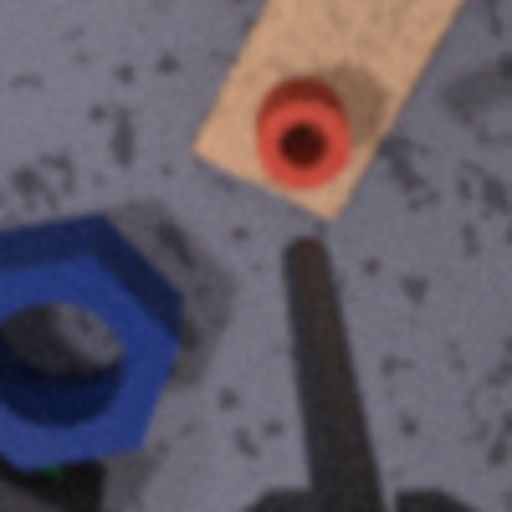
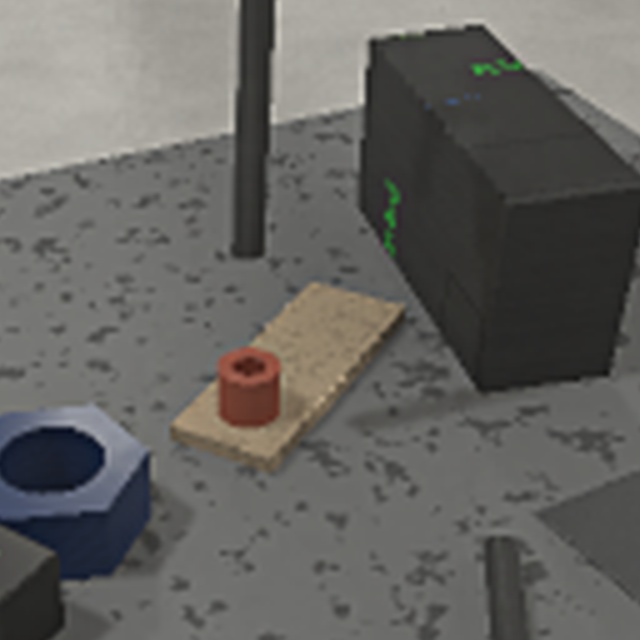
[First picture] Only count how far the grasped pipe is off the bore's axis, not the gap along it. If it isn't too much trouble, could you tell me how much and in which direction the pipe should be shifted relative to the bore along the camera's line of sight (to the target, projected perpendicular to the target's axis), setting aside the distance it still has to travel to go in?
5.1 mm toward the camera

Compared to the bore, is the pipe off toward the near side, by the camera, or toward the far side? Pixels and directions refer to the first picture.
Toward the far side, 5.1 mm.

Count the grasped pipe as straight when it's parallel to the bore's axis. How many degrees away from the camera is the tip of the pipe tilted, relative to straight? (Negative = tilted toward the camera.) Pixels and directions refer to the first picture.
7°

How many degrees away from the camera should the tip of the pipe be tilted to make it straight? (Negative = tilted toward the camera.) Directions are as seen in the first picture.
-7°

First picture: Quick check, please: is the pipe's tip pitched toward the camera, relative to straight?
No

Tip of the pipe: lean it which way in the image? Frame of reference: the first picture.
Right

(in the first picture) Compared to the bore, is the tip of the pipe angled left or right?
Left.
